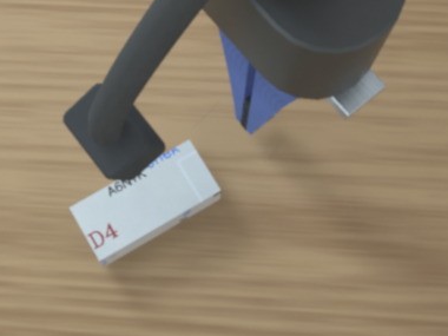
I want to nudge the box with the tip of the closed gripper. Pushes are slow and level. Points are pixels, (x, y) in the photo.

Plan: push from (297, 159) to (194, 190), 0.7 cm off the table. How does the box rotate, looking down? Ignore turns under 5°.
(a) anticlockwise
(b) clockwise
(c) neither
c
